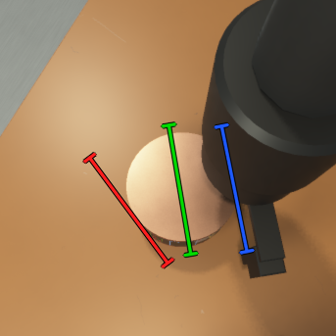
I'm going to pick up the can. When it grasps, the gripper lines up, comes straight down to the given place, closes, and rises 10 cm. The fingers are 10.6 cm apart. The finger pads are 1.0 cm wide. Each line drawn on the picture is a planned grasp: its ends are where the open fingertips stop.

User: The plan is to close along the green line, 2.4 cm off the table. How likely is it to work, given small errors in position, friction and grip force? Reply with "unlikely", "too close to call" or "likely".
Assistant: likely
